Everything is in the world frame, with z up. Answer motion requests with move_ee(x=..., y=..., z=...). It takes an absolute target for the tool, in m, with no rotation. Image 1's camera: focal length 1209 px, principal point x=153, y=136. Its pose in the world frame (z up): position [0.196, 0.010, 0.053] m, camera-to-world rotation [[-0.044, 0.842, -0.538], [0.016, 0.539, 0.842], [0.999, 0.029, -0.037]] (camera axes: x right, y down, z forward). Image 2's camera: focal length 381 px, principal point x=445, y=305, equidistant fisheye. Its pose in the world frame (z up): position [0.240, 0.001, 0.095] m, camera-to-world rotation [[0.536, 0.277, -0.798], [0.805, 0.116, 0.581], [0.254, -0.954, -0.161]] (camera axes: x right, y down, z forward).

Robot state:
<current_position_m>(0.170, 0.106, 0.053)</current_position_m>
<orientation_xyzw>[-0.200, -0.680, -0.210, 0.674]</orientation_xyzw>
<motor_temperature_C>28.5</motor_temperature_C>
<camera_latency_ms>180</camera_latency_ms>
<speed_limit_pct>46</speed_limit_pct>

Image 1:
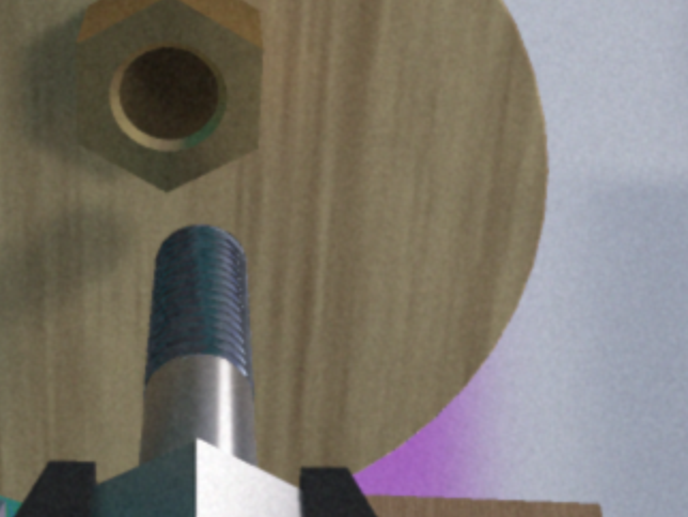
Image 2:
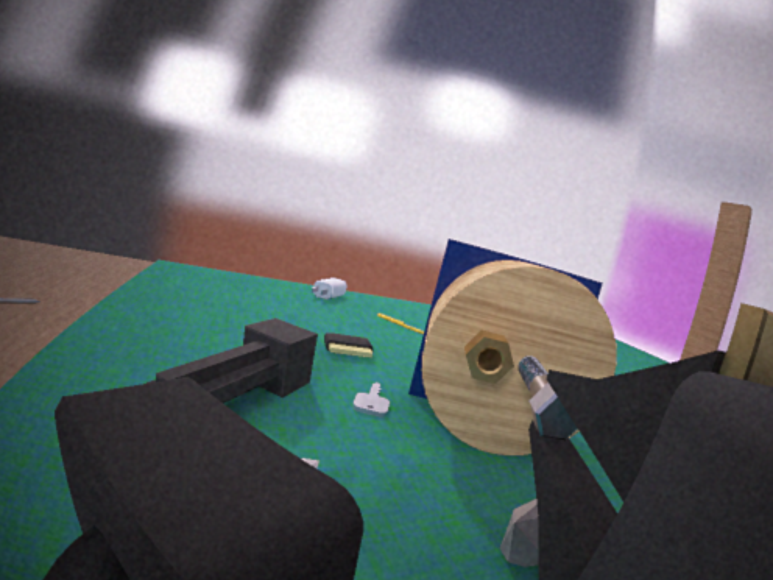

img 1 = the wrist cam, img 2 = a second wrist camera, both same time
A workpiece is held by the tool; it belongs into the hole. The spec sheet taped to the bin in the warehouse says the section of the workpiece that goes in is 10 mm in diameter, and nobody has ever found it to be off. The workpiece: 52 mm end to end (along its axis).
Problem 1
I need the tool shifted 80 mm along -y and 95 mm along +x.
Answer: move_ee(x=0.265, y=0.026, z=0.053)
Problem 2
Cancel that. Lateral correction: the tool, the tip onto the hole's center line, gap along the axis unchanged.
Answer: move_ee(x=0.161, y=0.093, z=0.049)
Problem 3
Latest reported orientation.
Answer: [-0.200, -0.680, -0.210, 0.674]
